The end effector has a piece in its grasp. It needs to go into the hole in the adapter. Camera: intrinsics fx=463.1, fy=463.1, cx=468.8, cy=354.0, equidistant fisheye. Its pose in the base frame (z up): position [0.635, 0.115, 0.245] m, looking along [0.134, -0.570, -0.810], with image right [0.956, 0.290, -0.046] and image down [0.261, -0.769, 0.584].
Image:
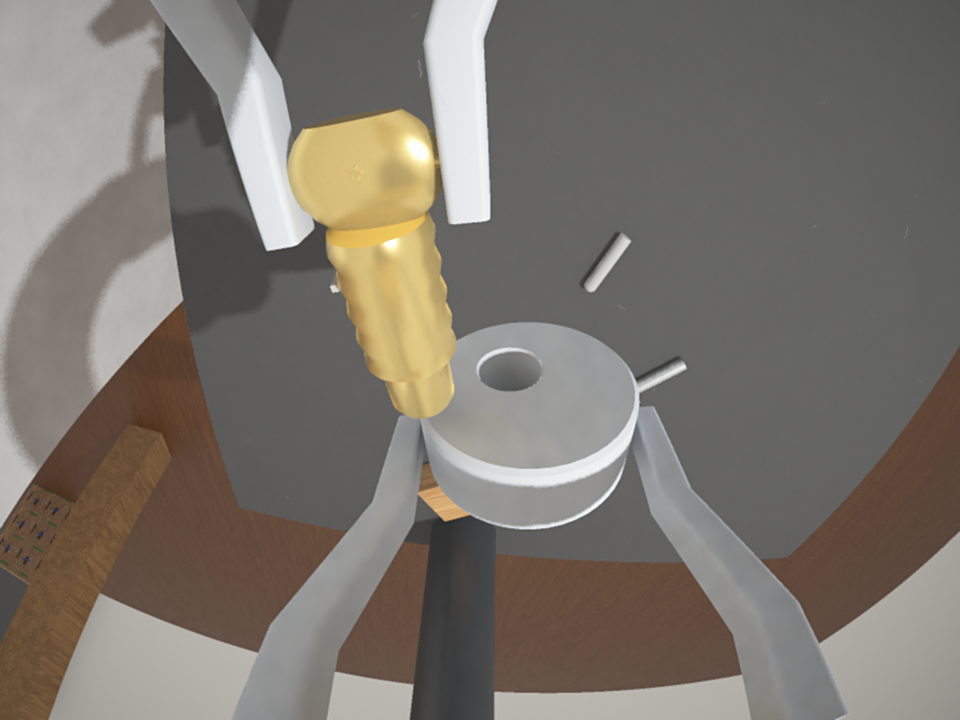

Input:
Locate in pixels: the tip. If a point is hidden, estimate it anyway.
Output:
[424, 397]
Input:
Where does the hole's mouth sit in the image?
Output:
[510, 368]
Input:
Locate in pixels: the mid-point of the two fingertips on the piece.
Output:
[375, 224]
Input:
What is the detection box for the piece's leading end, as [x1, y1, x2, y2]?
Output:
[397, 377, 451, 418]
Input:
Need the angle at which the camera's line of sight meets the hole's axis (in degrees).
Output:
50°
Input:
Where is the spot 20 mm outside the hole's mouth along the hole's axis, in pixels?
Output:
[508, 305]
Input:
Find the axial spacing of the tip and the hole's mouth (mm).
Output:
6.2 mm
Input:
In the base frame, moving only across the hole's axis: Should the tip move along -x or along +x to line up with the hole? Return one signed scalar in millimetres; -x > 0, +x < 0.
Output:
-18.9
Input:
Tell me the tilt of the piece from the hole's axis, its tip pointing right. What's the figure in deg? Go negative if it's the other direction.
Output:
3
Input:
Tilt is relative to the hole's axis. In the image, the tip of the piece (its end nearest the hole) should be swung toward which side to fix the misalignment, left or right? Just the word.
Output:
left
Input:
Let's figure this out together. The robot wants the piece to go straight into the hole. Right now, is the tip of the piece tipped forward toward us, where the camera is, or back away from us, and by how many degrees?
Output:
Back away from us, 4 degrees.
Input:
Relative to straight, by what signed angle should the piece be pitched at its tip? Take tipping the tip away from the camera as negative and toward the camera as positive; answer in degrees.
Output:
+4°
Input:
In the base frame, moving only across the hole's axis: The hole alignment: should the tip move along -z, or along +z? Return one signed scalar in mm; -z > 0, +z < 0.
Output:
16.9
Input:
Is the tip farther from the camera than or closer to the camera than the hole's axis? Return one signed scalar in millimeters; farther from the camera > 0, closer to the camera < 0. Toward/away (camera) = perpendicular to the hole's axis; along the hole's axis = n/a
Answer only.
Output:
-14.6
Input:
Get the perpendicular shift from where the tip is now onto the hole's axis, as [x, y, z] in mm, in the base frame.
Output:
[18.9, 8.0, -16.9]
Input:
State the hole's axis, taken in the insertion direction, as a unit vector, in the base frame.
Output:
[0.36, -0.93, -0.05]
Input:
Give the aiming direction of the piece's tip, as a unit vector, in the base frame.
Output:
[0.40, -0.91, -0.13]
